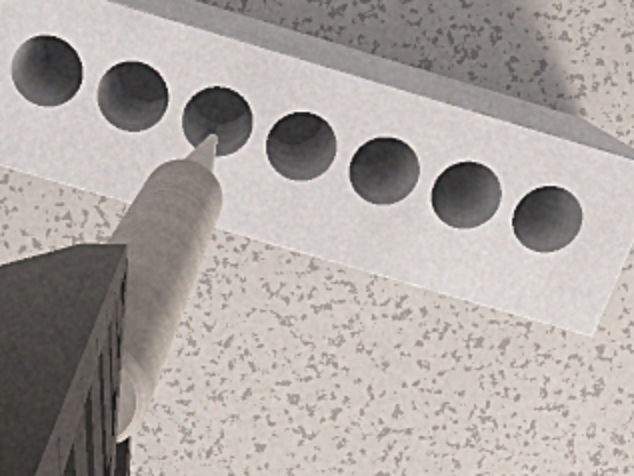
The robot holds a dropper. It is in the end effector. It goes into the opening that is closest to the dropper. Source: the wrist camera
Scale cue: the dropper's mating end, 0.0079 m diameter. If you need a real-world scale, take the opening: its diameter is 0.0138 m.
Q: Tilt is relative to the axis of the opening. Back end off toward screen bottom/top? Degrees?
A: Toward screen bottom, 3°
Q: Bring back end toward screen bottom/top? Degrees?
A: Toward screen top, 3°
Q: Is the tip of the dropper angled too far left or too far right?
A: Too far right
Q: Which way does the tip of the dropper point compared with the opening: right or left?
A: Right
